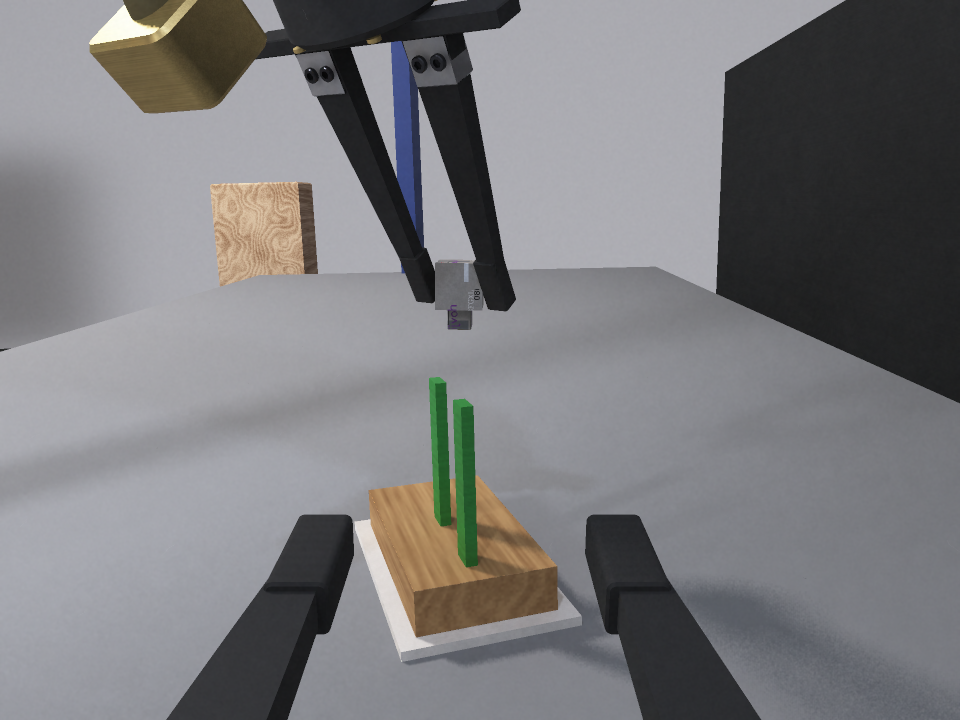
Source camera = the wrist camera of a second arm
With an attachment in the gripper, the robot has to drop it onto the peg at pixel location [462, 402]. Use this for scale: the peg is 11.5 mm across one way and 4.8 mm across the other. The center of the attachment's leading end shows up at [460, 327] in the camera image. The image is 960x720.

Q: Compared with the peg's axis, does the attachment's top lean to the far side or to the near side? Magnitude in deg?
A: Far side, 1 degree

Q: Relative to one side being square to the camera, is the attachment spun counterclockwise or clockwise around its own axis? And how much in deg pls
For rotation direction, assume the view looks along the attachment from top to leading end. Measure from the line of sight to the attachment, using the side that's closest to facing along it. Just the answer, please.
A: Clockwise, 3 degrees

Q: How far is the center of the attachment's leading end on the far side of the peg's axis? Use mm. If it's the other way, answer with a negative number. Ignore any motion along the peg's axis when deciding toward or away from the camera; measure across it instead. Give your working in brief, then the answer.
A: Leading end at [460, 327], peg at [462, 402]
Gap along the axis ≈ 18.8 mm
Pushed straight on, it lands at [461, 367]
Its miss has a component of 34.9 px to the far side
Scale that way ≈ 0.57 px/mm
Offset = 34.9 / 0.57 = 61.2 mm
Final answer: +61.2

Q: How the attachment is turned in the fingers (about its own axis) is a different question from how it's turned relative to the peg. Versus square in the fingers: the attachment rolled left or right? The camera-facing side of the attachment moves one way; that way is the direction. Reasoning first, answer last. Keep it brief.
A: Across its leading end, its midline runs from [448, 327] to [471, 327]
Square in the fingers, that would run from [450, 326] to [469, 328]
So it's rolled about 32° right
Final answer: Right

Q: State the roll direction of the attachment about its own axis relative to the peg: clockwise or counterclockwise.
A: Clockwise
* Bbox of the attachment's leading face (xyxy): [447, 324, 472, 330]
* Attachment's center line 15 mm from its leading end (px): [460, 294]
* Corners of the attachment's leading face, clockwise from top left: [449, 324], [472, 324], [471, 330], [447, 329]
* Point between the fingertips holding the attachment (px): [464, 300]
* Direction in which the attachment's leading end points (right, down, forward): [-0.01, 0.98, 0.18]
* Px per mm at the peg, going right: 2.6
